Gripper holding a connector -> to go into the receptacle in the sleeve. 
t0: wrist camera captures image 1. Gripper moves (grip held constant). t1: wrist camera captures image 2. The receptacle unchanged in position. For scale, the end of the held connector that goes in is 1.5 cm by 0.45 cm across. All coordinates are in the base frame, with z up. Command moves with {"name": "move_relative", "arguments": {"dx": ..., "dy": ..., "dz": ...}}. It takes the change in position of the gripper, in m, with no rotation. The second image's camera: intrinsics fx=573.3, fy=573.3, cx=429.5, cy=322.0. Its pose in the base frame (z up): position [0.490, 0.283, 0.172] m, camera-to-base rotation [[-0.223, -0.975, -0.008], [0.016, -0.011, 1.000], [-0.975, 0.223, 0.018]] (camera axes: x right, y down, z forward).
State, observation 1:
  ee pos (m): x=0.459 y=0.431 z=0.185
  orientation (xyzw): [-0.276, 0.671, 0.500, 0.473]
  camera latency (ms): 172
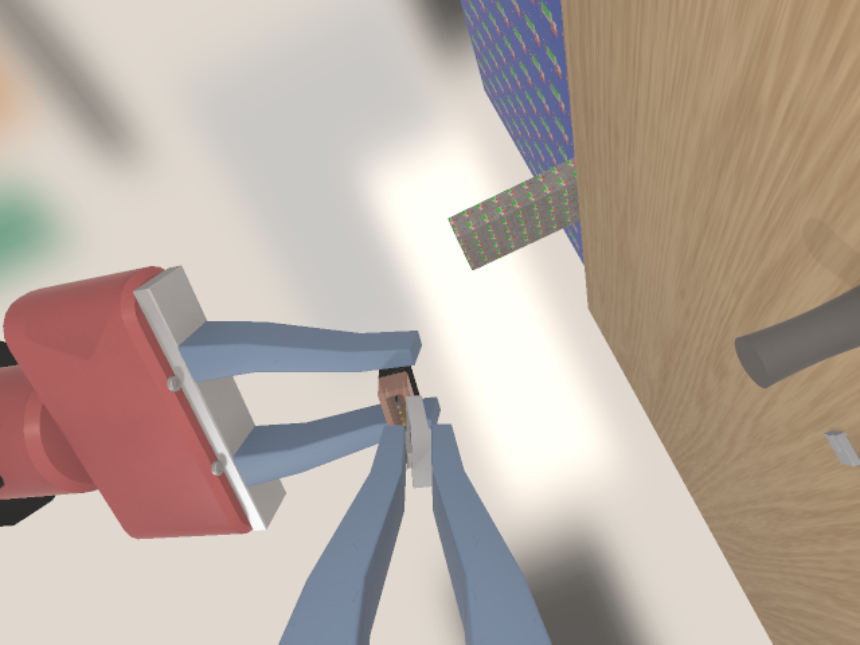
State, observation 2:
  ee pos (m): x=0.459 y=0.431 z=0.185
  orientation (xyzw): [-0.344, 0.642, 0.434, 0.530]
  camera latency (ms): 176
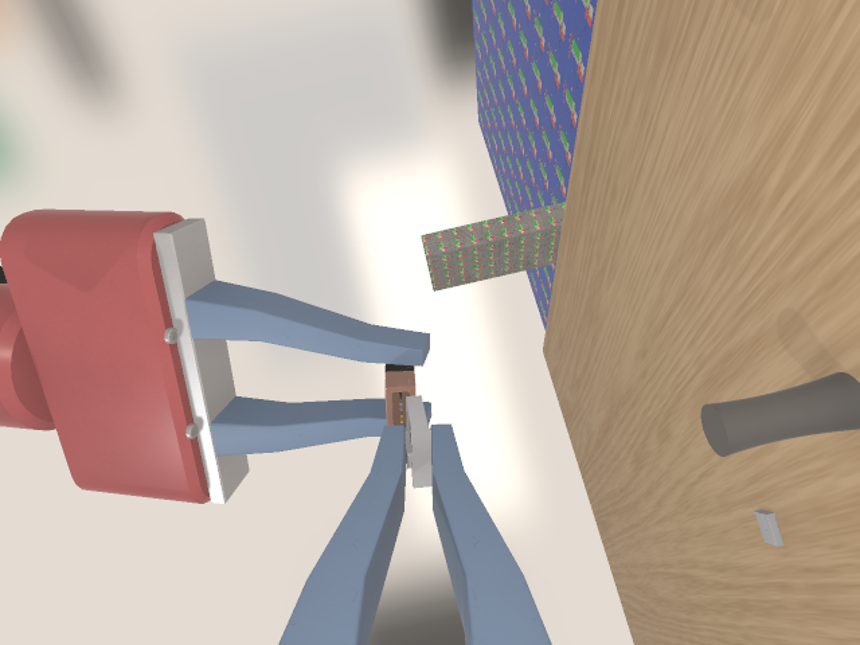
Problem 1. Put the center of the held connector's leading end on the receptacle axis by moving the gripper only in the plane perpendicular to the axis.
{"name": "move_relative", "arguments": {"dx": 0.001, "dy": -0.001, "dz": 0.003}}
